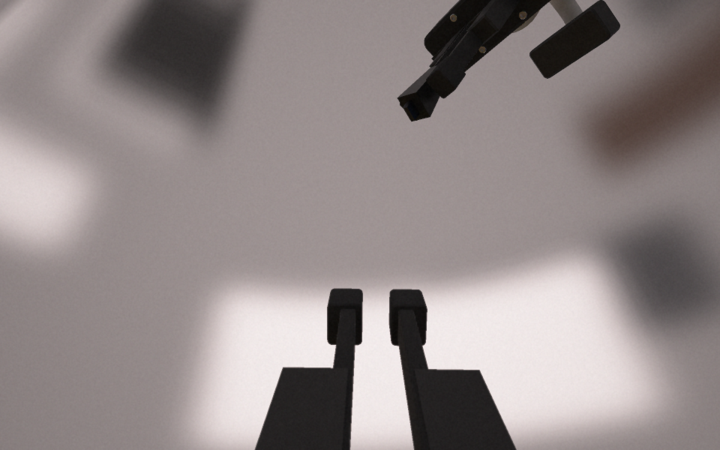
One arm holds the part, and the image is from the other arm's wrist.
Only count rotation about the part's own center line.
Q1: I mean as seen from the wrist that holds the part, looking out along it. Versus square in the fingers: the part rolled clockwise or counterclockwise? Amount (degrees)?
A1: 19.4° counterclockwise
